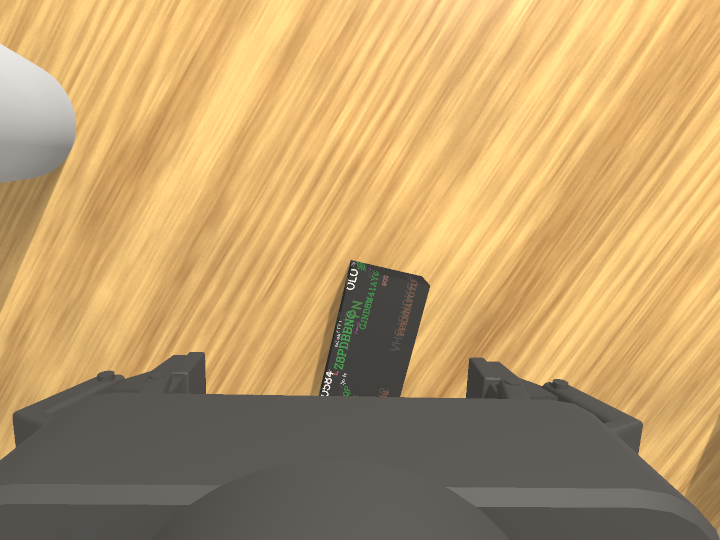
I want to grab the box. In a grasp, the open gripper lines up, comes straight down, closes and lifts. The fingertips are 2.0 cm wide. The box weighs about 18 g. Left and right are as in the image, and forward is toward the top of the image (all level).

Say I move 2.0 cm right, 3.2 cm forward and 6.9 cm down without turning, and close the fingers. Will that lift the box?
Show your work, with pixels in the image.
Open fingertips: (284, 261) and (472, 266)
Their height above the table: 0.4 cm
Way in: clear.
The fingers overlap it by 1.8 cm from their tips.
Width at the pads: 3.8 cm
Once gripped, the pads press on it about 5° from head-on.
Weight: about 18 g
Center of mass: (367, 355), 4.2 cm horizontally from the middle of where it's gripped
The pads can hold that.
Answer: Yes

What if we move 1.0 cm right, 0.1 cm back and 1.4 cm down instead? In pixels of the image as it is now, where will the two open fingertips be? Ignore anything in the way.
(242, 368) and (481, 373)

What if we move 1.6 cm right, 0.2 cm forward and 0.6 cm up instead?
(246, 383) and (515, 387)
